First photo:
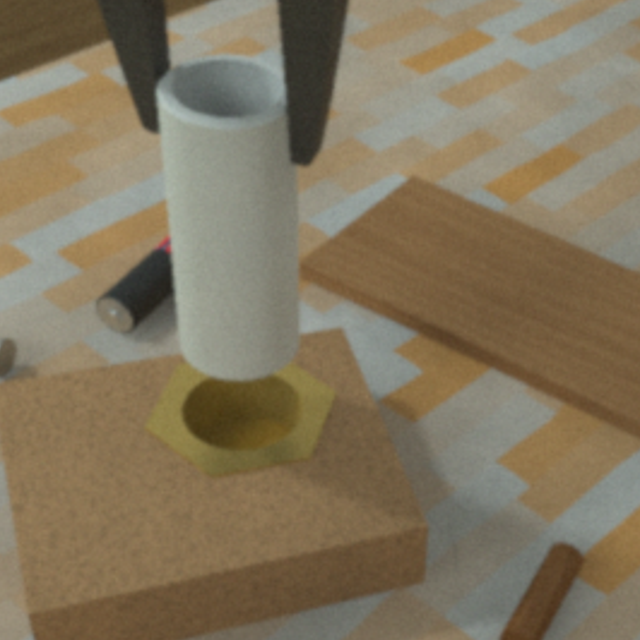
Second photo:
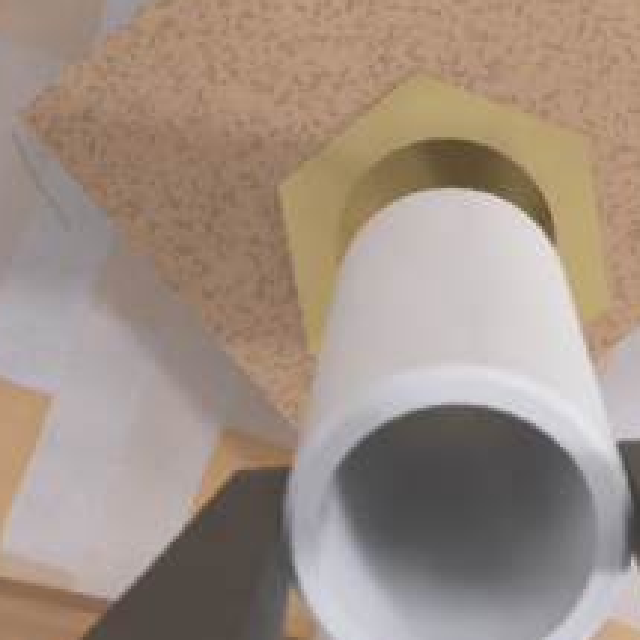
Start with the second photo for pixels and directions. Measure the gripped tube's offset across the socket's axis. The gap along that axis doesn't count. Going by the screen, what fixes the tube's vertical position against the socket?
Bring it higher
